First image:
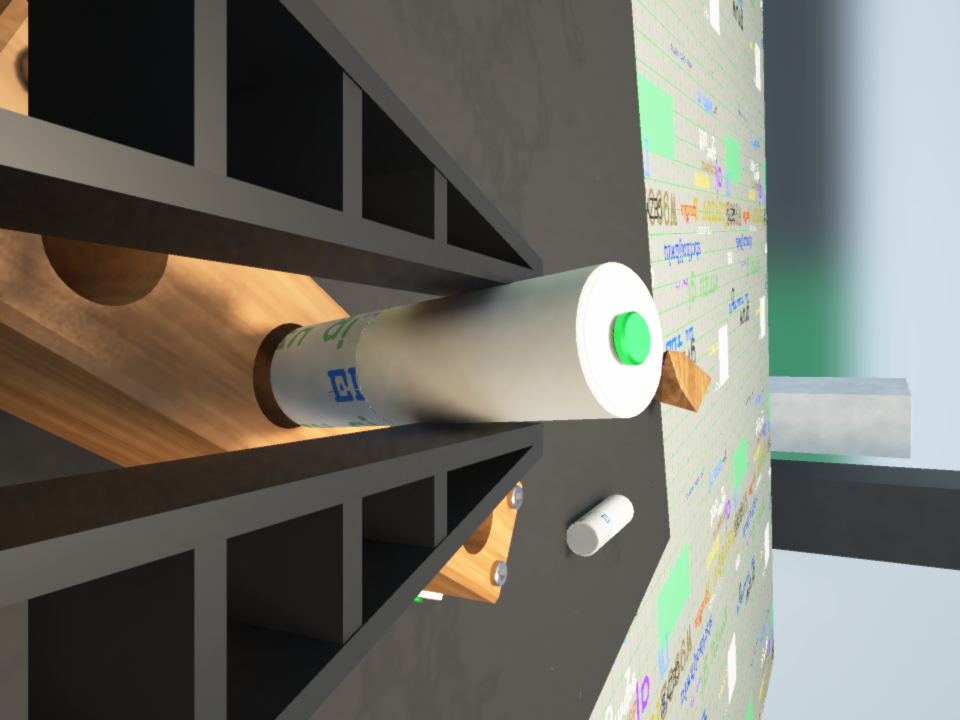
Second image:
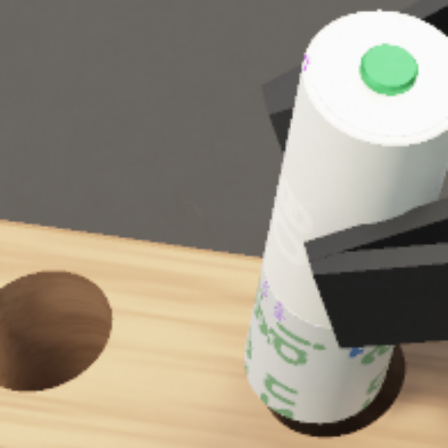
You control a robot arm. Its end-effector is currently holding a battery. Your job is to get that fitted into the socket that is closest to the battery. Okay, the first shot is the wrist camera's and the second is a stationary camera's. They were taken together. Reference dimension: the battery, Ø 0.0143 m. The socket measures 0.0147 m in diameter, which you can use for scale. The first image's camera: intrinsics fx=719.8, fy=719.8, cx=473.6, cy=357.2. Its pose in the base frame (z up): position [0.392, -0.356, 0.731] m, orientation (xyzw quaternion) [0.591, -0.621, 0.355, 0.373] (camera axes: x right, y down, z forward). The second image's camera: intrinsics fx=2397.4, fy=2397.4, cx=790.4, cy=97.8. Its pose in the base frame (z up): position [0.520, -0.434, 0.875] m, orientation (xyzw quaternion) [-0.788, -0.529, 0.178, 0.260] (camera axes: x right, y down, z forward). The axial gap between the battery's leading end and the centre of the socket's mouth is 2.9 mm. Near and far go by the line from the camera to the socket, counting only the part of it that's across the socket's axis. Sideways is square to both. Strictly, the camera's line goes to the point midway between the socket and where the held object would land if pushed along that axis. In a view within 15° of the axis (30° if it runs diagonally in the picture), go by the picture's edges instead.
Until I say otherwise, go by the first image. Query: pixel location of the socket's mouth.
x=291, y=375
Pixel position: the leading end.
x=314, y=376
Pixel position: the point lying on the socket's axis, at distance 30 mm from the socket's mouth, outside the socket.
x=483, y=378
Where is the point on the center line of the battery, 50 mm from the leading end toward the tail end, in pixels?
x=626, y=339
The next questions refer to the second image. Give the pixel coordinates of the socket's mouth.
x=333, y=374
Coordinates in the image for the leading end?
x=315, y=362
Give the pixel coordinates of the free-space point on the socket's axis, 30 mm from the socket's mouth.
x=282, y=210
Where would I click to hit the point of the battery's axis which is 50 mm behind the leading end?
x=387, y=74
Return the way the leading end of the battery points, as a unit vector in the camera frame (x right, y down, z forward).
[-0.28, 0.58, 0.77]
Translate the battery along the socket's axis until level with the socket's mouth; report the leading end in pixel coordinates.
x=319, y=377
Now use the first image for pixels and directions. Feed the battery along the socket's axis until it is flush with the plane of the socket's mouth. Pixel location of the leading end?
x=298, y=376
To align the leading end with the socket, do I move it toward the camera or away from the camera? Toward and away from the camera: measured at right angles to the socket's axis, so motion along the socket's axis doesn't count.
toward
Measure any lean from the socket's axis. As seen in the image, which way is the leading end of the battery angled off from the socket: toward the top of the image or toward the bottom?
bottom
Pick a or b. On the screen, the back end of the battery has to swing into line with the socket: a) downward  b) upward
a
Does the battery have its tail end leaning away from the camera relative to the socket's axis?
no
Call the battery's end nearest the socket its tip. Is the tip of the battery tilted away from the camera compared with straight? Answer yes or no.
yes
